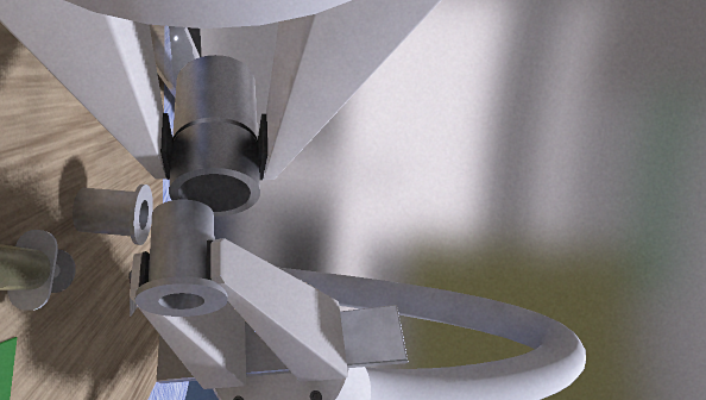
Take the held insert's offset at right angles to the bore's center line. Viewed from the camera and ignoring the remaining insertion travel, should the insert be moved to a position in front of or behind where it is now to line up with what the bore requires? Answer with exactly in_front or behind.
in_front

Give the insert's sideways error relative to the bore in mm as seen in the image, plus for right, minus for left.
-9.5 mm

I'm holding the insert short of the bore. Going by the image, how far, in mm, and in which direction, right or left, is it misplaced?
9.5 mm, left

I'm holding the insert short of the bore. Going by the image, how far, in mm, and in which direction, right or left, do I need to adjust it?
9.5 mm, right

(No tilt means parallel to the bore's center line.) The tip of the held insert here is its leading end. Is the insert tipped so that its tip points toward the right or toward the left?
Its tip points toward the left.

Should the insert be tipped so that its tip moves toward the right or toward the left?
Its tip should move toward the right.

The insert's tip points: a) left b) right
a
